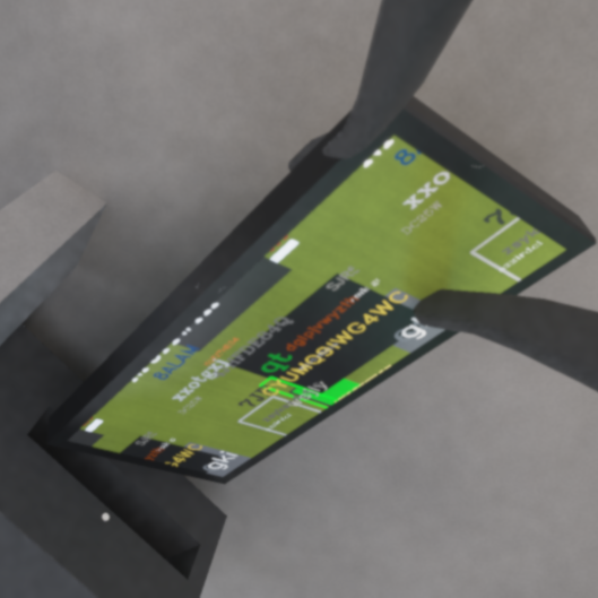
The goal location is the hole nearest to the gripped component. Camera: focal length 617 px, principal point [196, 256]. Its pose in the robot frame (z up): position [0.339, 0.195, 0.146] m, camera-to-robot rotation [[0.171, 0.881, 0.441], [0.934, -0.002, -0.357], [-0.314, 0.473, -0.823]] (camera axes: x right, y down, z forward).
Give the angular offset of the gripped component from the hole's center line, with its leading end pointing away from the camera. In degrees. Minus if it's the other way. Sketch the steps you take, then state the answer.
If it were straight, the gripped component would be seen about 42° from end-on
It's seen about 40° from end-on
Its rear end leans 42 - 40 = 2° closer to the camera, so its leading end points farther from the camera
Answer: +2
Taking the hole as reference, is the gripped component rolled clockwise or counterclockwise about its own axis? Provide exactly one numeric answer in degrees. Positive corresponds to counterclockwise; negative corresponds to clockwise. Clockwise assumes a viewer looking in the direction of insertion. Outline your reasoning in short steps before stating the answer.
Across its leading end, its midline runs from [140, 443] to [141, 464]
Matched to the hole, that would run from [145, 445] to [136, 462]
So it's rolled about 28° counterclockwise
Answer: +28
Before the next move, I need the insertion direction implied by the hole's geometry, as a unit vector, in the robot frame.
[0.60, -0.80, 0.00]
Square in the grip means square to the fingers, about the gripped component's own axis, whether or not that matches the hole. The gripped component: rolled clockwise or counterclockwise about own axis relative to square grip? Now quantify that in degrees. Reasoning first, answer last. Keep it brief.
Across its leading end, its midline runs from [140, 443] to [141, 464]
Square in the fingers, that would run from [145, 445] to [136, 462]
So it's rolled about 28° counterclockwise
Answer: counterclockwise, 28 degrees
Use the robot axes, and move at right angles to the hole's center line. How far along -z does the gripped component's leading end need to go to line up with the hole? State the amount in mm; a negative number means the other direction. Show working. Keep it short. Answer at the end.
Move down in the image ≈ 6.5 mm, along [0.72, 0.54, 0.45]
Move farther from the camera ≈ -5.3 mm, along [0.36, 0.27, -0.90]
z: 6.5 × 0.45 + -5.3 × -0.9 = 7.7 mm
Answer: -7.7
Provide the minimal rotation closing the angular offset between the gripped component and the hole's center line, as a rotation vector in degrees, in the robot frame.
[0, 0, -5]
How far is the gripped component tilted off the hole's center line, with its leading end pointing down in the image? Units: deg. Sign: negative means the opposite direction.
+5
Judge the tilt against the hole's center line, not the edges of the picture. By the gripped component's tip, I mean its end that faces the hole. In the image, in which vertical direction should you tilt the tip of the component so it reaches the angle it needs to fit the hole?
Up
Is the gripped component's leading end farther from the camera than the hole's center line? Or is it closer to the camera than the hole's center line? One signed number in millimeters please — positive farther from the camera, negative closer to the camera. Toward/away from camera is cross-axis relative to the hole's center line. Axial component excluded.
+5.3
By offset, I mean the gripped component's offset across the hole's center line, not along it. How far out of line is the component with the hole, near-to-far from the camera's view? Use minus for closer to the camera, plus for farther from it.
+5.3 mm
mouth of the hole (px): [118, 492]
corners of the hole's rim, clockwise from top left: [49, 405], [200, 544], [187, 580], [26, 434]
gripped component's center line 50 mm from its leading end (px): [243, 372]
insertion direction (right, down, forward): [-0.64, 0.53, 0.55]
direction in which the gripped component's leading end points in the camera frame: [-0.58, 0.60, 0.56]
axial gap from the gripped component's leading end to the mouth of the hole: 10.7 mm
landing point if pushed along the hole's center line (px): [120, 466]
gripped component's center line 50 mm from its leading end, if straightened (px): [257, 384]
